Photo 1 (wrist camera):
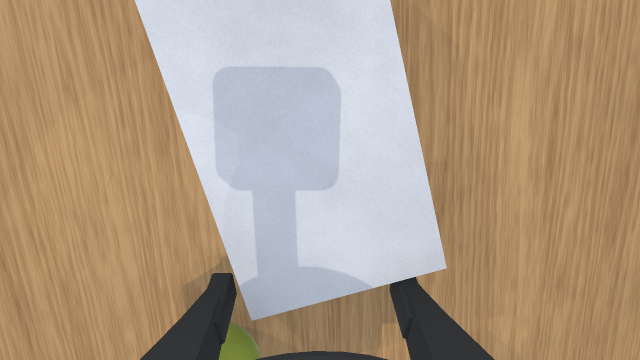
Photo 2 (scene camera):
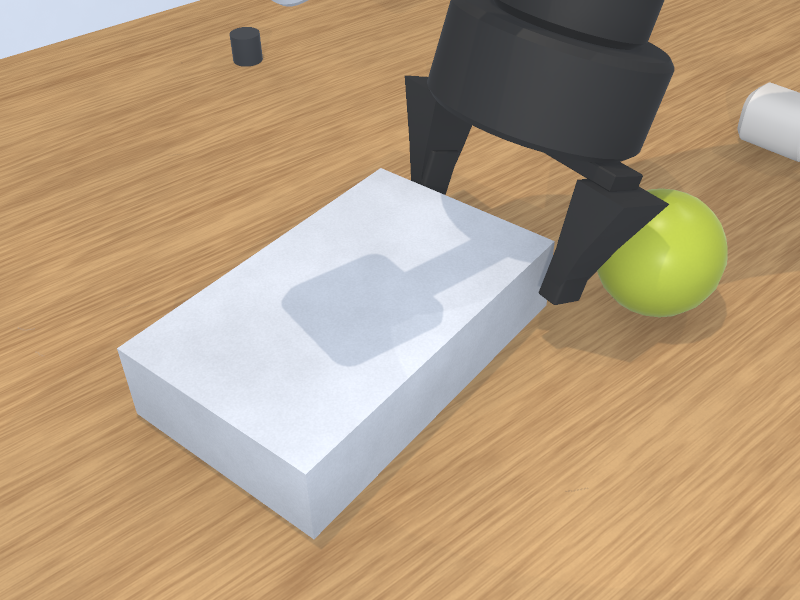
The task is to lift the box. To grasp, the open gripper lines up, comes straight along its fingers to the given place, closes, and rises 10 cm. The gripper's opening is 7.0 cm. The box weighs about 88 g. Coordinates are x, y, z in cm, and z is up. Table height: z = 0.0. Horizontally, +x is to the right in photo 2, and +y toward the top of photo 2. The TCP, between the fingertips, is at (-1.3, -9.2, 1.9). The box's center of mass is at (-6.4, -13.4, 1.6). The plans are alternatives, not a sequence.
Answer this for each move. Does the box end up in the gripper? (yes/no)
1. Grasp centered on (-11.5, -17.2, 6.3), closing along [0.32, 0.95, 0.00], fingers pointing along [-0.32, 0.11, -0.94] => no
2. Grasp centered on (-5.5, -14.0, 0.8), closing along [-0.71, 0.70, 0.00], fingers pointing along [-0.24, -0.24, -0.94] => no
